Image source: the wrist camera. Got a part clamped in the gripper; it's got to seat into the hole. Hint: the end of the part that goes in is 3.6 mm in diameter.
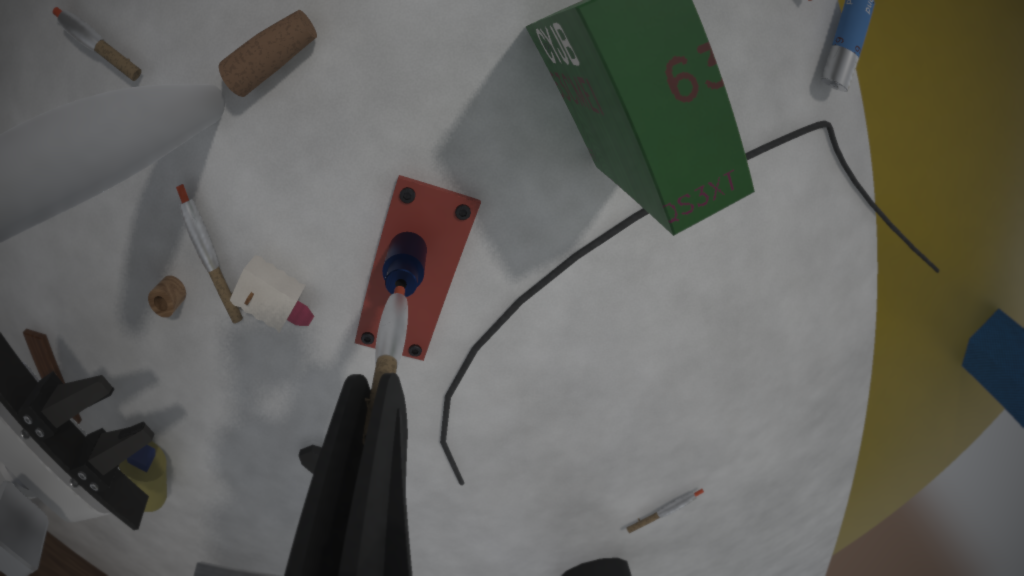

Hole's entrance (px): [400, 284]
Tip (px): [399, 290]
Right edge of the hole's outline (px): [406, 285]
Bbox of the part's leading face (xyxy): [394, 285, 405, 294]
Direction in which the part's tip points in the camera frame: [-0.12, -0.49, 0.86]

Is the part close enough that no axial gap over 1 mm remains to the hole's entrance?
No

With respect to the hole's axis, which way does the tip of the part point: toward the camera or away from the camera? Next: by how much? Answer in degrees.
0°

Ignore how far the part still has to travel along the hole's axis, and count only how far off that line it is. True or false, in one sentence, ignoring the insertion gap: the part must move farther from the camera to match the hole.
False, it must not move farther from the camera.

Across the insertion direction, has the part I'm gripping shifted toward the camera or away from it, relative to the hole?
It has shifted away from the camera.
